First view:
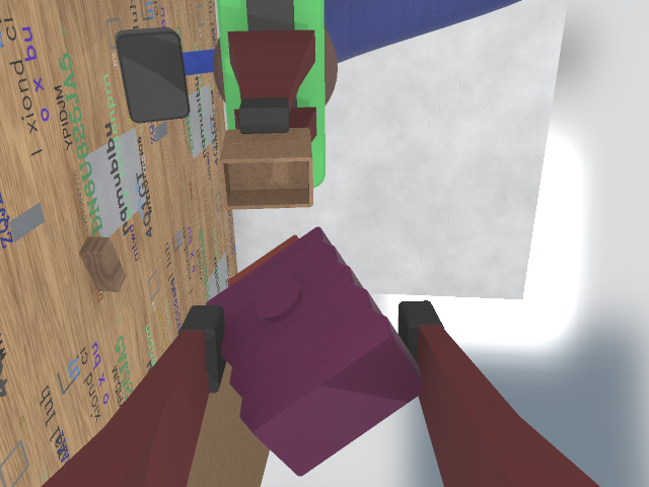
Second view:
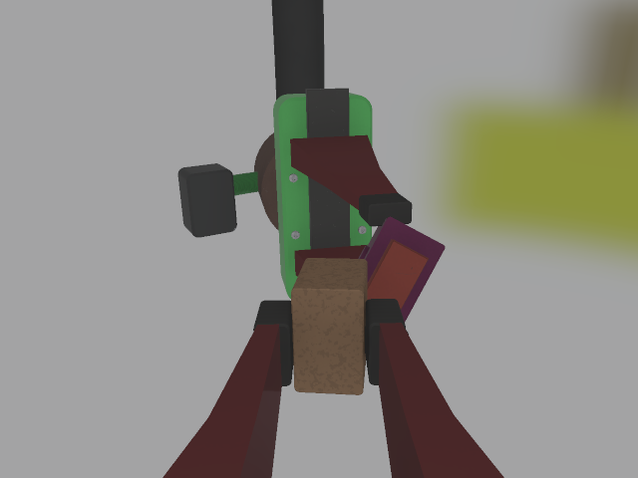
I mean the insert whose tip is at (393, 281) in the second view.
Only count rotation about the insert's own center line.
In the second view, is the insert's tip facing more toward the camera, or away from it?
toward
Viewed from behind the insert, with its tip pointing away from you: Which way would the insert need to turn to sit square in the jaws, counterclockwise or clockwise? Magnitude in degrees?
clockwise, 29°
